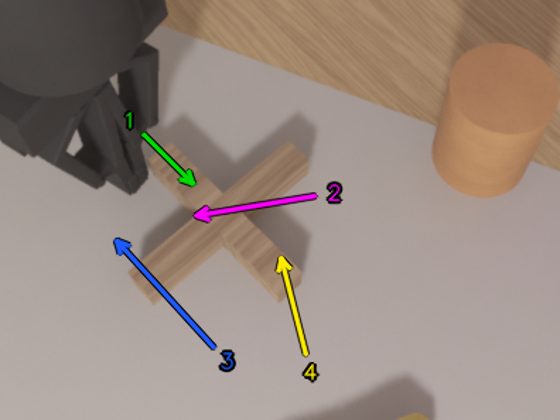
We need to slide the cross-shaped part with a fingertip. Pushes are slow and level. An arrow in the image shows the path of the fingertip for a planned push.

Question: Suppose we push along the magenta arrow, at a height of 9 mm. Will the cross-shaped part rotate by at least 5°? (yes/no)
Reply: yes
